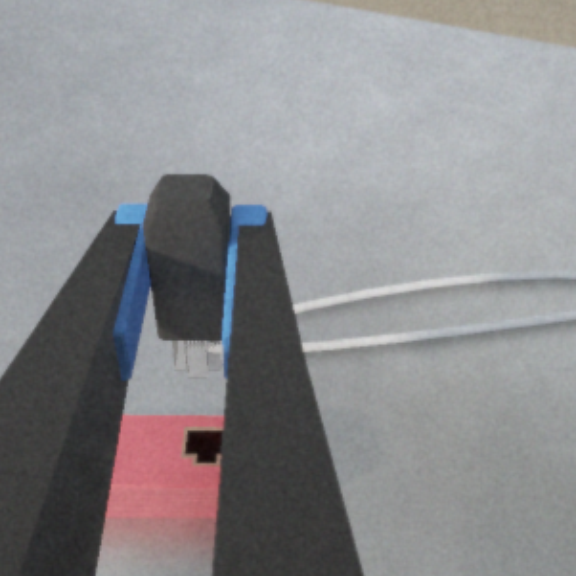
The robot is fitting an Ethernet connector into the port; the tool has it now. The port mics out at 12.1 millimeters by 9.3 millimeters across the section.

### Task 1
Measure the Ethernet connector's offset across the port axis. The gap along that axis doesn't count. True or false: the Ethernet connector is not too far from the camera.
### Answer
False
